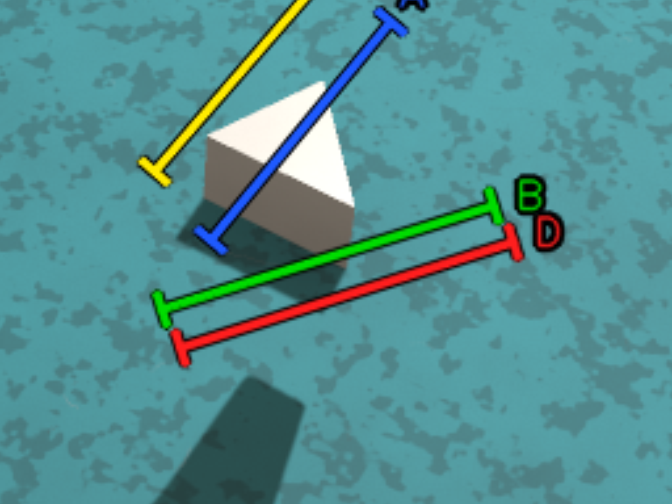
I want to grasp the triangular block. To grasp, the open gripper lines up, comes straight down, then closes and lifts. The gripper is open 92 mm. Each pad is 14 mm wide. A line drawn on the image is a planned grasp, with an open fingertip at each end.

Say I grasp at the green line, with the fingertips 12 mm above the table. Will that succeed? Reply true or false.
true
